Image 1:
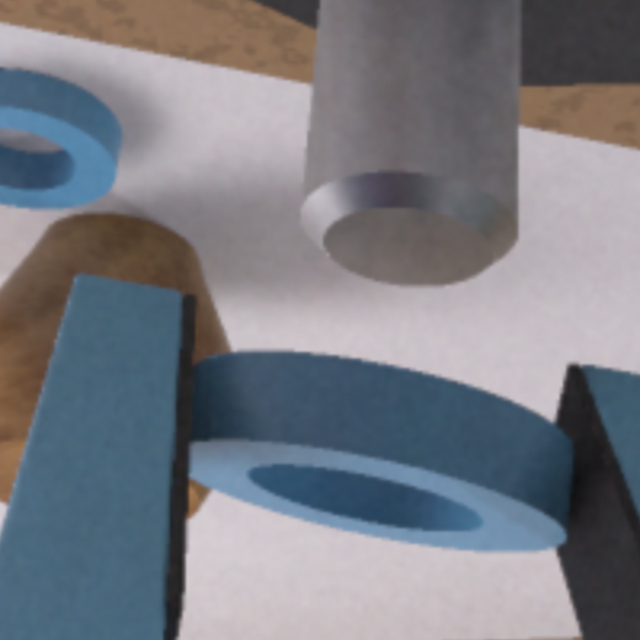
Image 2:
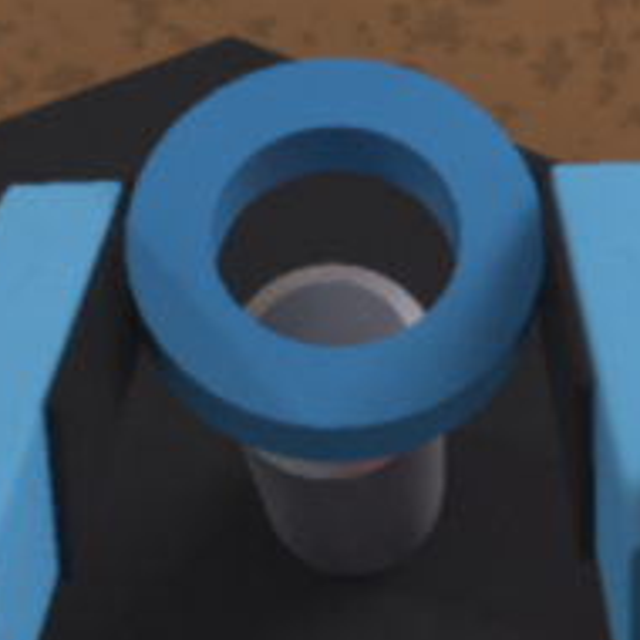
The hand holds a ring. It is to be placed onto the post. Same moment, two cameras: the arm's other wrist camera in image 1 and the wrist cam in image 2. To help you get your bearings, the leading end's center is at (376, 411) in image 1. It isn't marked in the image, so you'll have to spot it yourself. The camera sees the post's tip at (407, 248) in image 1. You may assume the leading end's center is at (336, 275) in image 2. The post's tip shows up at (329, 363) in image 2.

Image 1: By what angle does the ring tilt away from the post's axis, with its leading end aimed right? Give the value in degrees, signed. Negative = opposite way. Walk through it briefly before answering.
Leading end at (376, 411)
10 mm back along its center line: (357, 547)
If it were straight, that would be at (368, 543)
The difference has a component of 11.4 px left
At about 13.64 px/mm, that's 11.4 / 13.64 = 0.8 mm
Its rear end leans asin(0.8 / 10) = 5° that way, so its leading end points right
=> 5

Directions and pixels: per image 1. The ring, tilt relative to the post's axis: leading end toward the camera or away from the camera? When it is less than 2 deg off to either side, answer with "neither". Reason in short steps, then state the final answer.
If it were straight, the ring would be seen about 68° from end-on
It's seen about 77° from end-on
Its rear end leans 77 - 68 = 9° away from the camera, so its leading end points toward the camera
=> Toward

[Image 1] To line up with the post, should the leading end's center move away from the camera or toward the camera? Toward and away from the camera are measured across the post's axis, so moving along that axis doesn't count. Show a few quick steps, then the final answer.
Image 1: leading end at (376, 411), post at (407, 248)
Image 2: leading end at (336, 275), post at (329, 363)
Let g be the gap along the axis, d the offset away from image 1's camera, and s the offset to the right in image 1
s ≈ -1.7 mm
In image 1 it looks 12.5 mm out along the axis: 0.89 g + 0.46 d = 12.5
In image 2 it looks 6.2 mm out along the axis: 0.27 g + 0.96 d - 0.01 s = 6.2
Solving: g = 12.5 mm, d = 2.9 mm
=> Toward
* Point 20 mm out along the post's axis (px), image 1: (394, 497)
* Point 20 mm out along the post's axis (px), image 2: (315, 287)
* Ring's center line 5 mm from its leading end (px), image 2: (336, 243)
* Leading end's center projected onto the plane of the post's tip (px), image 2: (343, 323)
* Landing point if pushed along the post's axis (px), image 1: (384, 263)

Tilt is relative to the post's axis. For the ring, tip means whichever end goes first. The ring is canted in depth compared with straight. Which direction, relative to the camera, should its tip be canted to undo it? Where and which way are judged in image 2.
Away from the camera

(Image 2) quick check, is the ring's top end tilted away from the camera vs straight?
yes

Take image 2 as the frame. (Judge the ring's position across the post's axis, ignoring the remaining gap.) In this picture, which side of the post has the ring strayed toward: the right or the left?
It has strayed toward the right.
